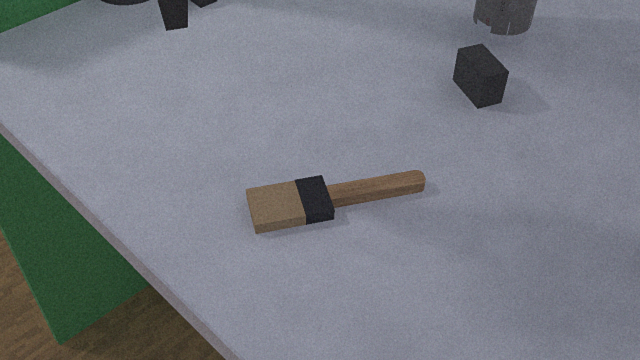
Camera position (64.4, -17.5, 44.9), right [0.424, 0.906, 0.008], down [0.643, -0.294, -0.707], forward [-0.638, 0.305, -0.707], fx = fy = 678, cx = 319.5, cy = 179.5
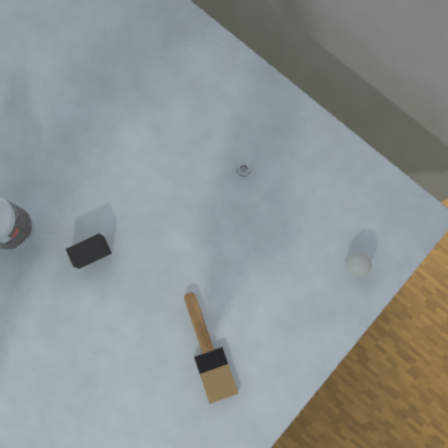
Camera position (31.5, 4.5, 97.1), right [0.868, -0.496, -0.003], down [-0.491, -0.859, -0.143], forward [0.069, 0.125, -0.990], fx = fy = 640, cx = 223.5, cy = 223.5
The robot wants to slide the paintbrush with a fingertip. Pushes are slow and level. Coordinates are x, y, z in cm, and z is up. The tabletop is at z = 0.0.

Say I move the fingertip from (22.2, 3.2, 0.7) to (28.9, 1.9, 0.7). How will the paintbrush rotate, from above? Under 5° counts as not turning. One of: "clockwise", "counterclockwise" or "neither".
clockwise
